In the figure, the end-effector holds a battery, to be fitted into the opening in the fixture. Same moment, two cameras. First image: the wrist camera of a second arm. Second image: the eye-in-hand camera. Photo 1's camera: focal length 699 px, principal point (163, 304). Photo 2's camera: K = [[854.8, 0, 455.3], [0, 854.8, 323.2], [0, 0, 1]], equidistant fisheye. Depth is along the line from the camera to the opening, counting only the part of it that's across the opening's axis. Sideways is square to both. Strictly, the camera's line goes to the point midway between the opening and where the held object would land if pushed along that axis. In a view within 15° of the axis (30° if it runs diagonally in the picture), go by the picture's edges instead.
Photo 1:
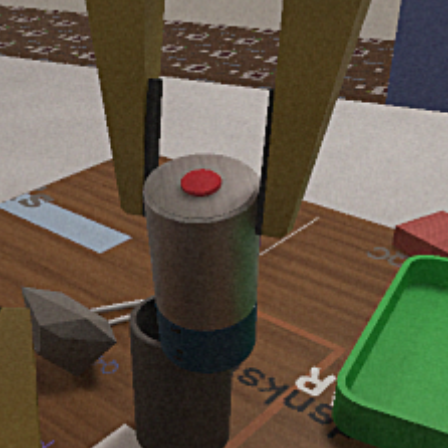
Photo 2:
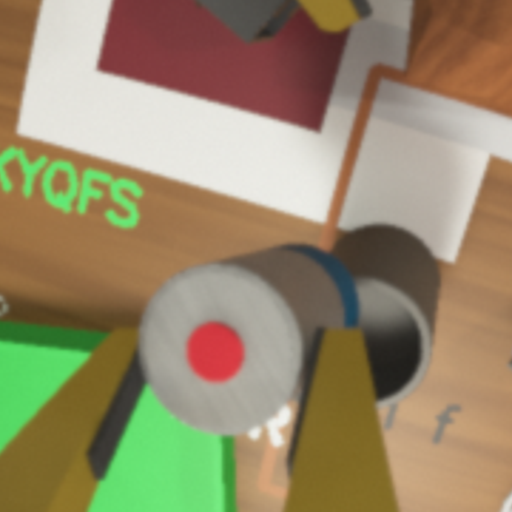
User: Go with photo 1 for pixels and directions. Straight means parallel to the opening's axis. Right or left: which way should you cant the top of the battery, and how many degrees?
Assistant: Right, 3 degrees
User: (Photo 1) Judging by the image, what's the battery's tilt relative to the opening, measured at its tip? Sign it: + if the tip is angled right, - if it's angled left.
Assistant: 3°
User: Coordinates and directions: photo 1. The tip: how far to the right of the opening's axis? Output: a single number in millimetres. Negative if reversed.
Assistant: +7.4
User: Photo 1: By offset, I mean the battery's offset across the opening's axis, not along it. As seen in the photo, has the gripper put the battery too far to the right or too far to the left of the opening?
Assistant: It has put it too far to the right.
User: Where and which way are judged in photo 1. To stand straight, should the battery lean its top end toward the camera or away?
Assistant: away
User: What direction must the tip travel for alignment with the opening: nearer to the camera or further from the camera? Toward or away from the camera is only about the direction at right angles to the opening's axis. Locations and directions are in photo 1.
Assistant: further
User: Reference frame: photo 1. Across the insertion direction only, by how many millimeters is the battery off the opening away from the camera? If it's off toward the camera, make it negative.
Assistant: -13.6 mm
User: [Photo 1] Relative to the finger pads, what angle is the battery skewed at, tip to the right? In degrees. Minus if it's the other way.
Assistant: -3
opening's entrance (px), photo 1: (181, 317)
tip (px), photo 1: (207, 337)
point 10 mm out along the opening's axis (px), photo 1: (181, 287)
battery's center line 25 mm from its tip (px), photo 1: (204, 268)
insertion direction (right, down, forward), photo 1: [0.02, 0.84, 0.54]
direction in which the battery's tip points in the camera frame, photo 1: [0.07, 0.71, 0.70]
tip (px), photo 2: (297, 306)
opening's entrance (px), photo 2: (359, 346)
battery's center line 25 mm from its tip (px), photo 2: (263, 325)
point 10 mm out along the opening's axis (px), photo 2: (352, 365)
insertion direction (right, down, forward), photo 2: [0.02, -0.36, 0.93]
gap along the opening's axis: 2.7 mm
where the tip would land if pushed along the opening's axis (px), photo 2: (300, 302)
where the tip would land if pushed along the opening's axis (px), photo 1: (207, 345)
